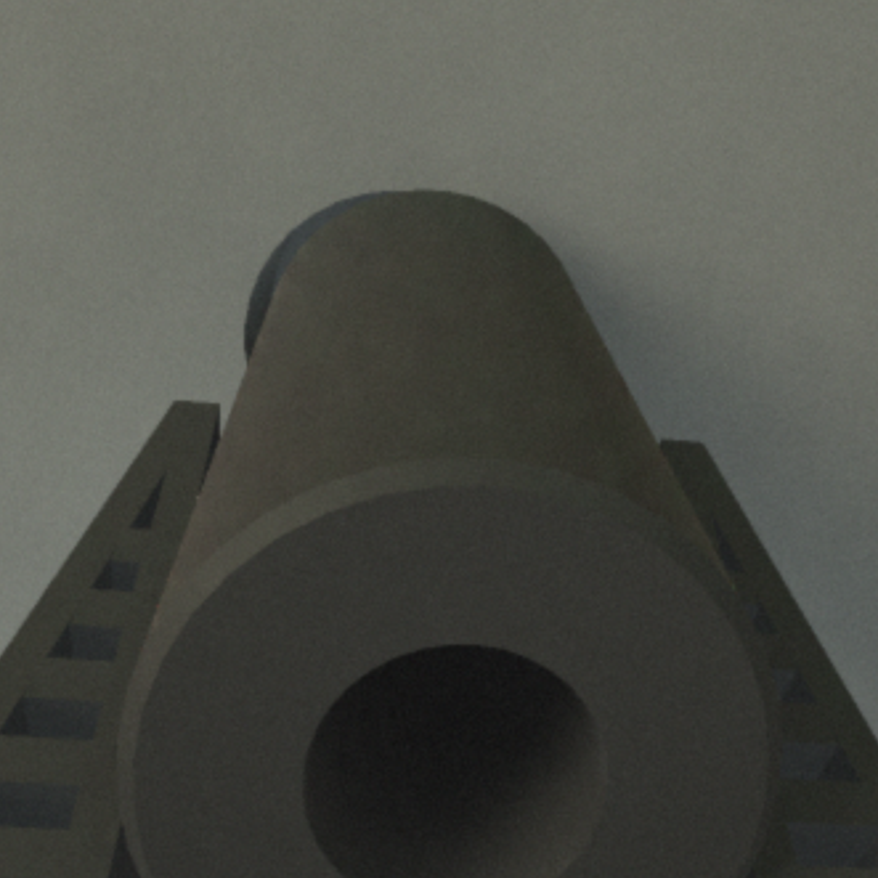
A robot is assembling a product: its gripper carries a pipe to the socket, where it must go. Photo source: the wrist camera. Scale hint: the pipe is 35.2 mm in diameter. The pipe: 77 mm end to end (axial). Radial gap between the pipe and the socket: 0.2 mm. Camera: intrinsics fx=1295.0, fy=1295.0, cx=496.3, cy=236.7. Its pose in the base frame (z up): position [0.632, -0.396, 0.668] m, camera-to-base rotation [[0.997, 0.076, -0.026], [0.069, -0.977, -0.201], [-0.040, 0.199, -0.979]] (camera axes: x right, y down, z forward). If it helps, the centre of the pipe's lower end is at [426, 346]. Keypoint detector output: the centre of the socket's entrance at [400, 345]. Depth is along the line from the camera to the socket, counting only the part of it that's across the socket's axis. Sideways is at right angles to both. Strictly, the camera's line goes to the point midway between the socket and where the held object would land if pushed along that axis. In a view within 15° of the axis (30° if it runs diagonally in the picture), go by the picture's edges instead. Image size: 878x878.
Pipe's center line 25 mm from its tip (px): [431, 427]
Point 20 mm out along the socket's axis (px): [377, 402]
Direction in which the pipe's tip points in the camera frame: [-0.07, -0.21, 0.97]
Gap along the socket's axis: 4 mm
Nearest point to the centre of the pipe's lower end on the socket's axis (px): [396, 354]
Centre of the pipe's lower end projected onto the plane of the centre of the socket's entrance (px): [429, 338]

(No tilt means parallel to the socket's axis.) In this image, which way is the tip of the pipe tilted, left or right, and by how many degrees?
Left, 6 degrees

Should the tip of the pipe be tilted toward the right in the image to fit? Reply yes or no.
yes

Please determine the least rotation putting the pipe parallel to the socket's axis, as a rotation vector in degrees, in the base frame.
[0, -7, 0]

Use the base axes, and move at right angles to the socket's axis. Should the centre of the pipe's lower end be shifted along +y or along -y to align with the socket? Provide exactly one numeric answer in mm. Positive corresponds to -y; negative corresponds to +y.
1

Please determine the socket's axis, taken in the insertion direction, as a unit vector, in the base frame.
[0.00, 0.00, -1.00]

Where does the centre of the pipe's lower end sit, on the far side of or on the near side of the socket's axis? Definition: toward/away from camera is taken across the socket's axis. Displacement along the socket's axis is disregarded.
Near side

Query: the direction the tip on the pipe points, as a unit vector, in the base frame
[-0.11, 0.01, -0.99]
